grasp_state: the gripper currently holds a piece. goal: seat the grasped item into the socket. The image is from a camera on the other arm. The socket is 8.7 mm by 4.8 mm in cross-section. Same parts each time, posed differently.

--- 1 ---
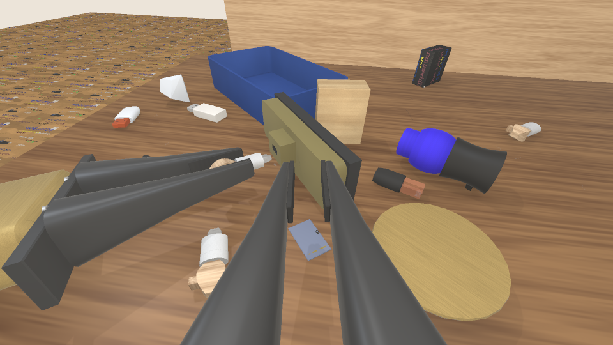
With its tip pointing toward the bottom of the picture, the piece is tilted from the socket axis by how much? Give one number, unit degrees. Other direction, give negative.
0

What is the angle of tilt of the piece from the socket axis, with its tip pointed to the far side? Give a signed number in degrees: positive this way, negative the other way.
1

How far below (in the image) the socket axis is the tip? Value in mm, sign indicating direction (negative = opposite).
4

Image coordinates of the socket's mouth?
(274, 149)

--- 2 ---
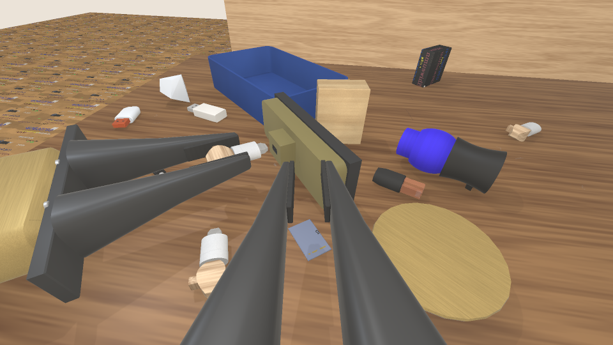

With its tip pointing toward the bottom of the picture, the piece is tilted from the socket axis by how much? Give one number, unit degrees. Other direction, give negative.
0

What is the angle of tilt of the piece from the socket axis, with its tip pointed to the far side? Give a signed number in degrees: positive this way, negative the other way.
1

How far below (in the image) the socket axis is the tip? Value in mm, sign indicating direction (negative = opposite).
-3

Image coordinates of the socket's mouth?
(274, 149)

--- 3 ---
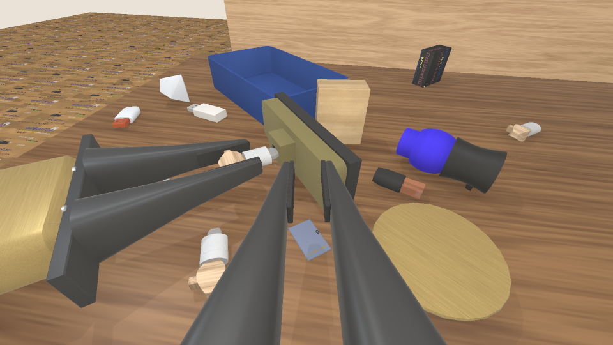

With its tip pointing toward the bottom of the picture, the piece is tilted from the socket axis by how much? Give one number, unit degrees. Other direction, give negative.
0

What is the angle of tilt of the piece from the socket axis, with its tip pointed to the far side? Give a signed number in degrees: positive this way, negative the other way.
0

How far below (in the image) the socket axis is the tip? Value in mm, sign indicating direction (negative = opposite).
3

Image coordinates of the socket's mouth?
(274, 149)

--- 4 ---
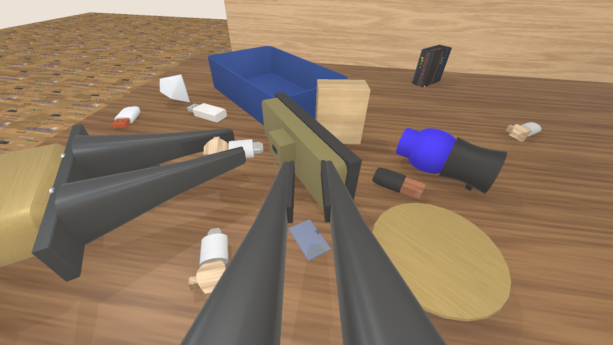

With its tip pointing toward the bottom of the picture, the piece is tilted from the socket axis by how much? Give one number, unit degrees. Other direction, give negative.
10

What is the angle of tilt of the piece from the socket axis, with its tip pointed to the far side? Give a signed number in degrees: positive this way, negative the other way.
-15

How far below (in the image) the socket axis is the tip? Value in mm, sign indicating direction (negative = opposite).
-4

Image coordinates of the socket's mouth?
(274, 149)

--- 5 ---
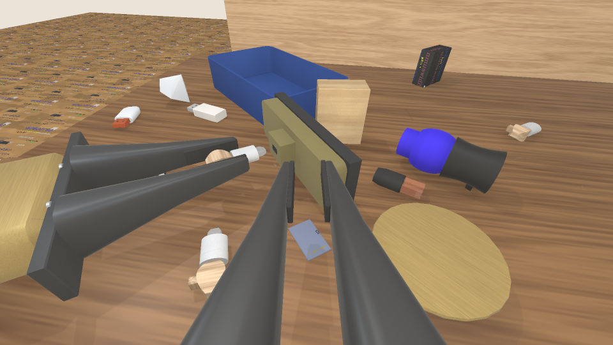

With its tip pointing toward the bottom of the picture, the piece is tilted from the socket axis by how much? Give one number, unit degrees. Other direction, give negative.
0

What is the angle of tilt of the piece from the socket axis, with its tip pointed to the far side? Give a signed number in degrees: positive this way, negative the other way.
0

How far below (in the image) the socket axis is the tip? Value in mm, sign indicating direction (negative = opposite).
-1

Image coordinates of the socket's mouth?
(274, 149)

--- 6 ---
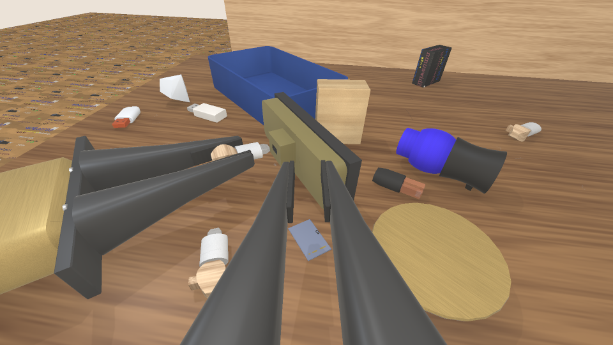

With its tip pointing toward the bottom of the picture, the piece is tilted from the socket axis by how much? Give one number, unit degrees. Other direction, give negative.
3

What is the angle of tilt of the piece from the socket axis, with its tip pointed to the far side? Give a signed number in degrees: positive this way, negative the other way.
-2

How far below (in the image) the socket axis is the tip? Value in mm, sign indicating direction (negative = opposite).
-2

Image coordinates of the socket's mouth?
(274, 149)

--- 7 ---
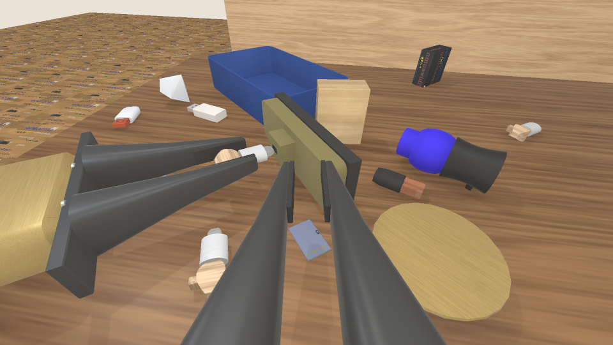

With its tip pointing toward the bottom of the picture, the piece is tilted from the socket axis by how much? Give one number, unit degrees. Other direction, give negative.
0

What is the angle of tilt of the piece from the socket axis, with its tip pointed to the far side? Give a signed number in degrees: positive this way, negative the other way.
0

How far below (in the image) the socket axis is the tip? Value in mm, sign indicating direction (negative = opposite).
0

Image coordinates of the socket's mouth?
(274, 149)

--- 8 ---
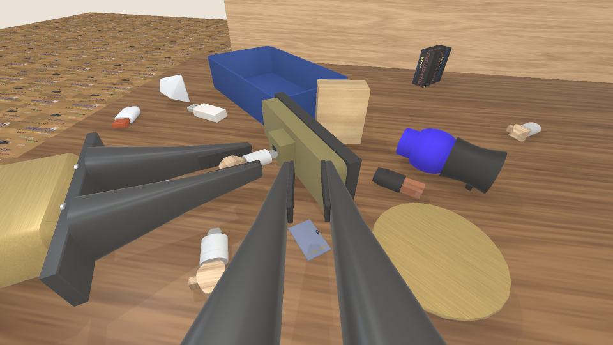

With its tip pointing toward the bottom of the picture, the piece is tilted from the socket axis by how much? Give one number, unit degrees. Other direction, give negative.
-3

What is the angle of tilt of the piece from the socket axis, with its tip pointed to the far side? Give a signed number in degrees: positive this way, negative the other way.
3

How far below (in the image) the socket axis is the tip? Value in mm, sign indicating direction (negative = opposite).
3

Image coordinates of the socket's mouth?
(274, 149)
